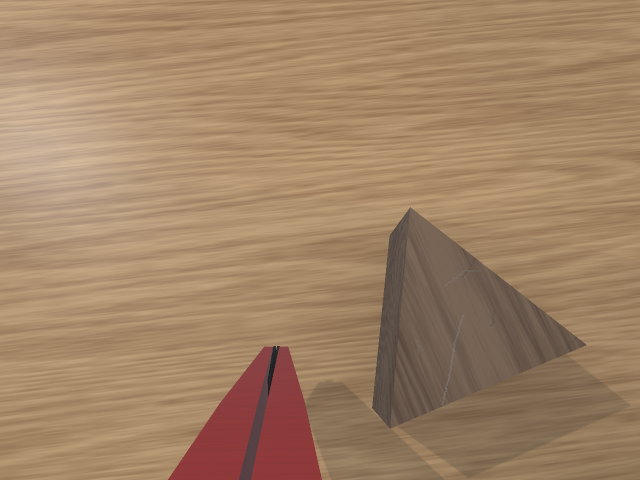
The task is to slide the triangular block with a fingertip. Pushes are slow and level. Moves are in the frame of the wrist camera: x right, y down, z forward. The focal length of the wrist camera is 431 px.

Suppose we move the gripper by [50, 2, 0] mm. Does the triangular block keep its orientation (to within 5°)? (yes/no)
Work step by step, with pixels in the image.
The push goes from [277, 364] to [455, 369].
In the image, it goes mostly right.
The center of mass is at [443, 324].
The push's line passes below the center of mass.
Pushing right, below the center of mass, turns it counterclockwise.
Answer: no

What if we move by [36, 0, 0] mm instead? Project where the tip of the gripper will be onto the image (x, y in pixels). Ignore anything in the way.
[405, 364]
